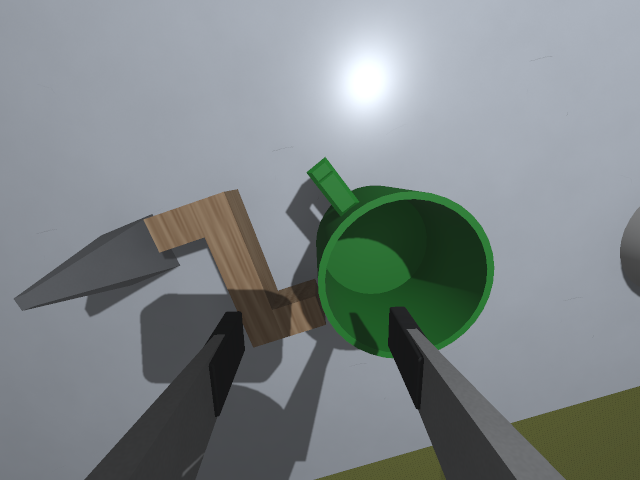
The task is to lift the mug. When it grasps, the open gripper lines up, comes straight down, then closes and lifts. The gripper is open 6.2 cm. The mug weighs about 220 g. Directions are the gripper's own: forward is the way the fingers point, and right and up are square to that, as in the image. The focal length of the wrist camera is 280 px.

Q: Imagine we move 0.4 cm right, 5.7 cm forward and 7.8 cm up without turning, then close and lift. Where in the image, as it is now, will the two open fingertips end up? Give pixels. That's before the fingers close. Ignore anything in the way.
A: (264, 150) and (374, 148)

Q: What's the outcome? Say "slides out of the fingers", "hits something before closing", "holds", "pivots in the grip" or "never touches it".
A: slides out of the fingers

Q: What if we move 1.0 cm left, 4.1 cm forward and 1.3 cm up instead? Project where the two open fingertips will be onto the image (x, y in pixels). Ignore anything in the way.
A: (240, 271) and (351, 268)

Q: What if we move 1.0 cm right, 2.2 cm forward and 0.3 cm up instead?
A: (273, 302) and (396, 298)
